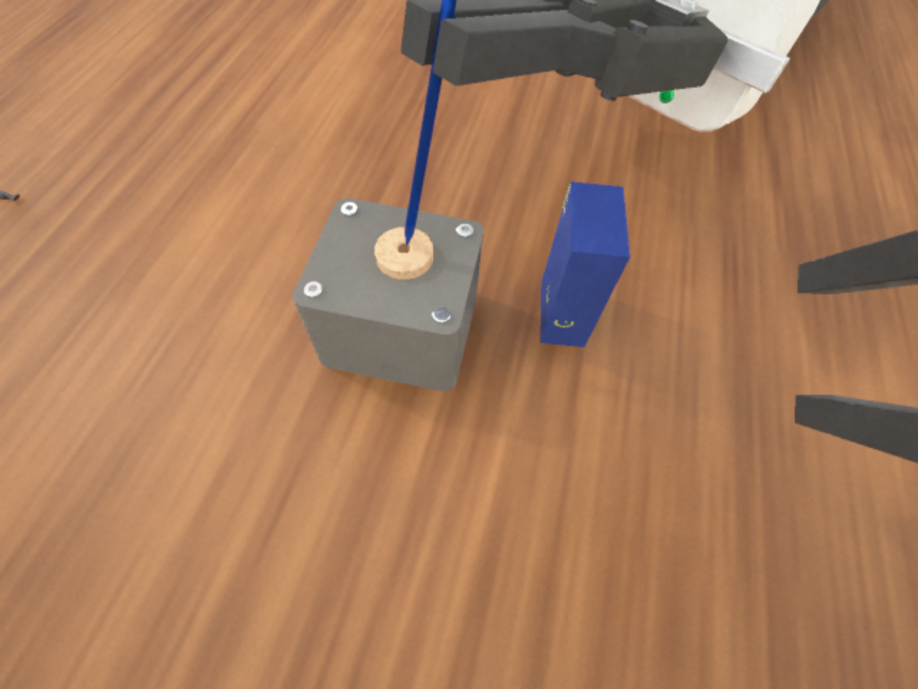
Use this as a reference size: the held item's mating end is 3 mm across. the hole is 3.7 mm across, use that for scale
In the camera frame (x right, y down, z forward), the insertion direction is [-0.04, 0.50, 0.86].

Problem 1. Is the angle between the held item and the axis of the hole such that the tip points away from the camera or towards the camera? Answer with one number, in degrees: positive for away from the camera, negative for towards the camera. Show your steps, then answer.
If it were straight, the held item would be seen about 42° from end-on
It's seen about 53° from end-on
Its rear end leans 53 - 42 = 11° away from the camera, so its tip points towards the camera
=> -11
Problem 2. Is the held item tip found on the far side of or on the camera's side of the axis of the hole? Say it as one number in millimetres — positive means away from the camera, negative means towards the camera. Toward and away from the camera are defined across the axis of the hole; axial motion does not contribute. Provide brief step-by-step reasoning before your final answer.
Tip at (407, 245), hole at (404, 247)
Gap along the axis ≈ 0.2 mm
Pushed straight in, it lands at (407, 245)
Its miss has a component of 2.0 px away from the camera
Scale that way ≈ 2.65 px/mm
Offset = 2.0 / 2.65 = 0.8 mm
=> 0.8
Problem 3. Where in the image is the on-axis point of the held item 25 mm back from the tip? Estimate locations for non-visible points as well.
(420, 165)
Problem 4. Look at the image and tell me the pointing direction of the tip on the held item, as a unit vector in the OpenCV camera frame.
[-0.21, 0.66, 0.72]
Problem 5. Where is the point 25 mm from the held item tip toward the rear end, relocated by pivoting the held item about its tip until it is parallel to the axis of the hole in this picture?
(401, 176)
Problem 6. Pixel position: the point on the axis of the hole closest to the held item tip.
(403, 247)
